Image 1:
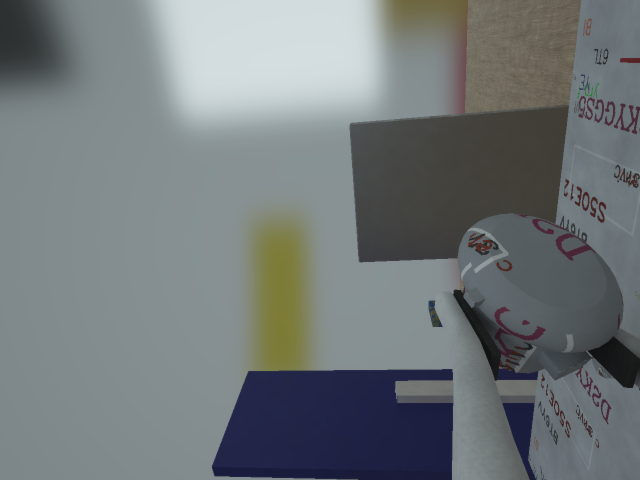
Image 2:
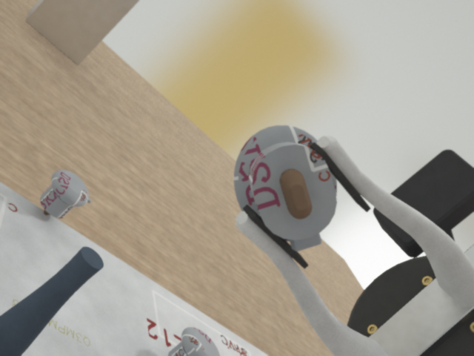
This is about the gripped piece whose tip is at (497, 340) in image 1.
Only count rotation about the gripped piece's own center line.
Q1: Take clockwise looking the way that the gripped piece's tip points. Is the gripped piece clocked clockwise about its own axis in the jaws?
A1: no
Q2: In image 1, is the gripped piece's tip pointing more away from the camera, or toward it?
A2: away
